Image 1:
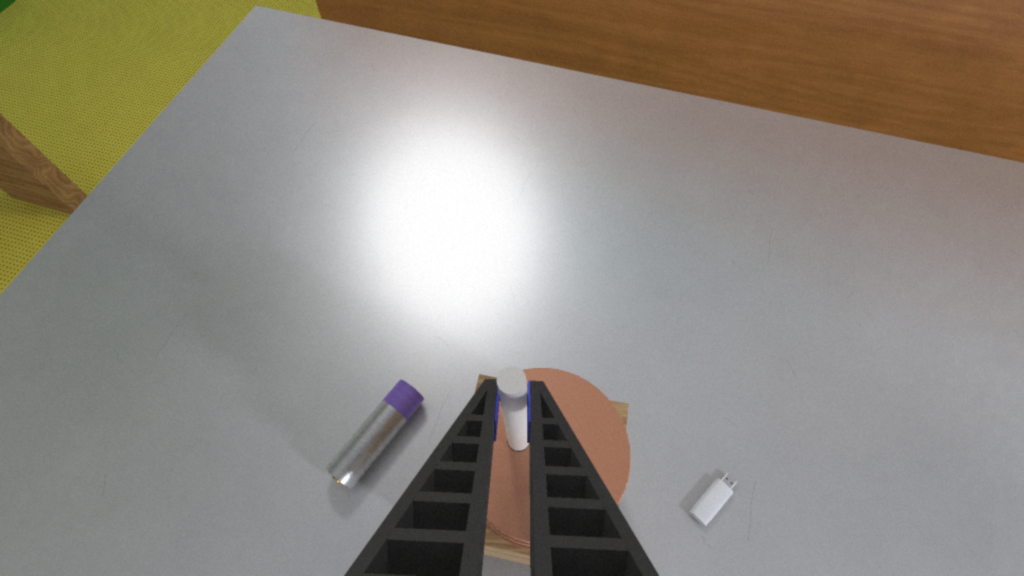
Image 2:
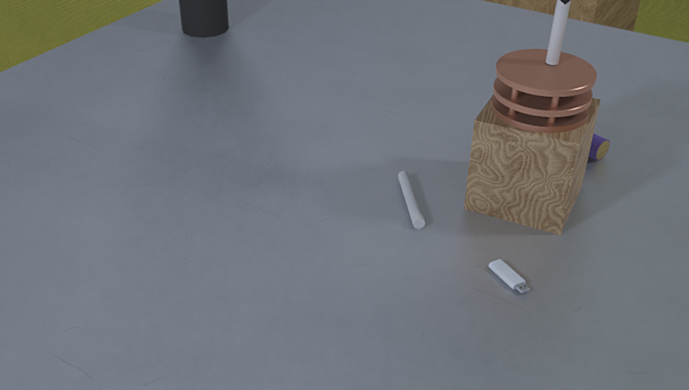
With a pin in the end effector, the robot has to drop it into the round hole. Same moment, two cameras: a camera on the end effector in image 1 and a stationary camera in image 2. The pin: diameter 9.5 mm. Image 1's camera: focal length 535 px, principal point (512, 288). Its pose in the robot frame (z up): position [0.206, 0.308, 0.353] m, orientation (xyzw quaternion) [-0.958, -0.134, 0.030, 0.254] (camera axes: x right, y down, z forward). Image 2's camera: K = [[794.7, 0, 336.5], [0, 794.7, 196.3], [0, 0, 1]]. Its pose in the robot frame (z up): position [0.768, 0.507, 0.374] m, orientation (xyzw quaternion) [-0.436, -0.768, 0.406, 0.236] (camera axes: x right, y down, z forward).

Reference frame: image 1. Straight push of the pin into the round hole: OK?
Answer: No. Tilt the pin's top 3° right, pivoting on its tip. Then guide it straight in.
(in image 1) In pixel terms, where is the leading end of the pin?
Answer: (518, 439)
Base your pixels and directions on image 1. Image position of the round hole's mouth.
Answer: (518, 440)
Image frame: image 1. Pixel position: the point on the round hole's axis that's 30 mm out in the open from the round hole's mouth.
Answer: (520, 421)
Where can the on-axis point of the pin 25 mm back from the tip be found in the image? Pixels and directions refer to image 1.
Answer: (516, 422)
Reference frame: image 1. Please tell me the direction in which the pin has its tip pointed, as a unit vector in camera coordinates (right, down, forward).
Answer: [0.04, 0.51, 0.86]
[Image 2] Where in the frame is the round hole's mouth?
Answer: (551, 63)
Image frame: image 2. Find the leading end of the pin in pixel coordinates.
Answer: (551, 62)
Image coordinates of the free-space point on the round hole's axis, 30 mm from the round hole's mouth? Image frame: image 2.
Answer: (557, 26)
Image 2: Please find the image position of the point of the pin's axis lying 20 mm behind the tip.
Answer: (556, 37)
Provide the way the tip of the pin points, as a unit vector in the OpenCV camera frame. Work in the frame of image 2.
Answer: [-0.04, 0.85, 0.52]
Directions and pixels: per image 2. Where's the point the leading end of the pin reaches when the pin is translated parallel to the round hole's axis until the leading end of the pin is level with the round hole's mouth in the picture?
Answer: (551, 63)
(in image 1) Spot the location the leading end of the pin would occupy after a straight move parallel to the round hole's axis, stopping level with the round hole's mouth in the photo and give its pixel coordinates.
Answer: (518, 439)
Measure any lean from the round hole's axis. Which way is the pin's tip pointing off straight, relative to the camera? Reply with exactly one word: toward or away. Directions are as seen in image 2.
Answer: toward
